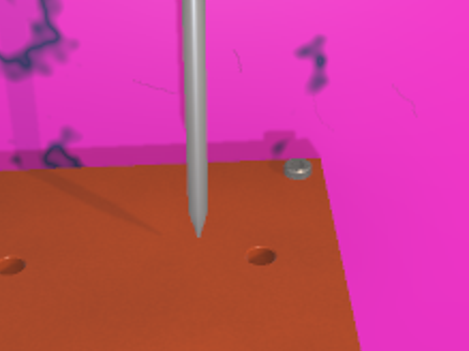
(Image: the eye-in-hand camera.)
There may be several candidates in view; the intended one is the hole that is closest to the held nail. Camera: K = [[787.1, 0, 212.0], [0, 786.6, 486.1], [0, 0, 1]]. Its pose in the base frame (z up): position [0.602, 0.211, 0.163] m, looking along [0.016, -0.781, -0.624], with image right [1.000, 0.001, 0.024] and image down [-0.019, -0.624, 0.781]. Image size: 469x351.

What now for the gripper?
Swing the held nail's back end 4° to the near side, pivoting on its tip. Move the held nail 12 mm right and 1 mm to the near side. Then slide it straight in.
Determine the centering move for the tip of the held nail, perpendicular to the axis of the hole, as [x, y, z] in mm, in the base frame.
[11.7, 0.4, 1.4]
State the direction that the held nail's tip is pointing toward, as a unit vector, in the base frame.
[0.01, -1.00, 0.06]
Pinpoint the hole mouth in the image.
(260, 255)
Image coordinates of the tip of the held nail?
(198, 236)
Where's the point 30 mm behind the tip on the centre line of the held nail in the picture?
(194, 66)
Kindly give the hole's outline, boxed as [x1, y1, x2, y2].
[246, 246, 275, 264]
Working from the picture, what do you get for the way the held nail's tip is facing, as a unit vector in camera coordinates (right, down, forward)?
[0.01, 0.67, 0.74]
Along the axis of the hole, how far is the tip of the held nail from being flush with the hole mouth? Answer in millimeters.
4 mm
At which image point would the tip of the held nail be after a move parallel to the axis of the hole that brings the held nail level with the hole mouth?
(199, 253)
